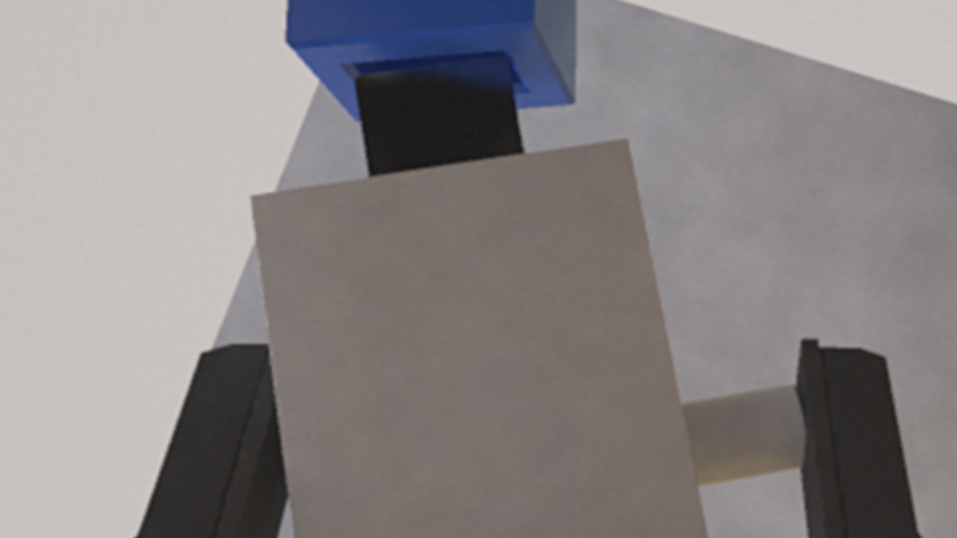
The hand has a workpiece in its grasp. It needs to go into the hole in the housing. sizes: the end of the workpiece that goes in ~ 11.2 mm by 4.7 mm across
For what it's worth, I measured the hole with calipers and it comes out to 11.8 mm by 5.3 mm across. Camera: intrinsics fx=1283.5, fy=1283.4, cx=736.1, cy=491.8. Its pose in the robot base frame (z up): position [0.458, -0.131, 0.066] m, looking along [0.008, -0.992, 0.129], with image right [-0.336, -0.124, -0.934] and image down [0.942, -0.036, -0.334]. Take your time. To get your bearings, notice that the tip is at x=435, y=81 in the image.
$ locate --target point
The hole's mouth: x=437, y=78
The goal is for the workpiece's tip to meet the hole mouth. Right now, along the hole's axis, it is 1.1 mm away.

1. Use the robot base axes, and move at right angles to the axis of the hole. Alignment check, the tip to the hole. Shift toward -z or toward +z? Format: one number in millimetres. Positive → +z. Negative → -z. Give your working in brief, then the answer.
Move to the right ≈ 0.1 mm, along [-0.30, -0.36, -0.89]
Move further from the camera ≈ 1.7 mm, along [0.26, -0.92, 0.28]
z: 0.1 × -0.89 + 1.7 × 0.28 = 0.4 mm
Final answer: 0.4
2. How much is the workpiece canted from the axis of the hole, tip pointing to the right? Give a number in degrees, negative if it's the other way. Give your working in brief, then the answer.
Tip at x=435, y=81
30 mm back along its center line: x=500, y=465
If it were straight, that would be at x=424, y=475
The difference has a component of 74.9 px to the right
At about 14.61 px/mm, that's 74.9 / 14.61 = 5.1 mm
Its back end leans asin(5.1 / 30) = 10° that way, so its tip points to the left
Final answer: -10
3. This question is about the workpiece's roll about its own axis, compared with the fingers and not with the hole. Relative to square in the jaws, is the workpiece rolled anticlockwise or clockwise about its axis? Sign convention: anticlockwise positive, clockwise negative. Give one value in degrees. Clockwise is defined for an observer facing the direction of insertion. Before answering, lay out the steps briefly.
Across its tip, its midline runs from x=363, y=91 to x=506, y=71
Square in the fingers, that would run from x=363, y=91 to x=506, y=71
So it's rolled about 0°
Final answer: 0
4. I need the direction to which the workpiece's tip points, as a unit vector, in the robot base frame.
[-0.83, -0.15, 0.53]
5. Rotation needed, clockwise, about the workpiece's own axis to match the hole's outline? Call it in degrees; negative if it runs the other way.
-11
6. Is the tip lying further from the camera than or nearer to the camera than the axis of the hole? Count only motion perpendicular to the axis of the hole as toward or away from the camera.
Nearer
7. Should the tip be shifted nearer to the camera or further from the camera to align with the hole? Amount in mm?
Further, 1.7 mm
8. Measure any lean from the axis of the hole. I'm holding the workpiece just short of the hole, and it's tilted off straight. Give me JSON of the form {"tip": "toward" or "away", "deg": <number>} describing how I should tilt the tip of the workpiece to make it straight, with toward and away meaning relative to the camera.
{"tip": "toward", "deg": 4}
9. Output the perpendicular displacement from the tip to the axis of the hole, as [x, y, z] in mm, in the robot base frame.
[0.4, -1.6, 0.4]
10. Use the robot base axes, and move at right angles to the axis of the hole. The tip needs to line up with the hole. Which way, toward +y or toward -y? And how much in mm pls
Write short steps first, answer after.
Move to the right ≈ 0.1 mm, along [-0.30, -0.36, -0.89]
Move further from the camera ≈ 1.7 mm, along [0.26, -0.92, 0.28]
y: 0.1 × -0.36 + 1.7 × -0.92 = -1.6 mm
Final answer: -y, 1.6 mm
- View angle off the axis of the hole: 62°
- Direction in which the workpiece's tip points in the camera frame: [-0.20, -0.96, 0.21]
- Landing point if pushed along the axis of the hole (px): x=436, y=67
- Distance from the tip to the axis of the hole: 1.7 mm
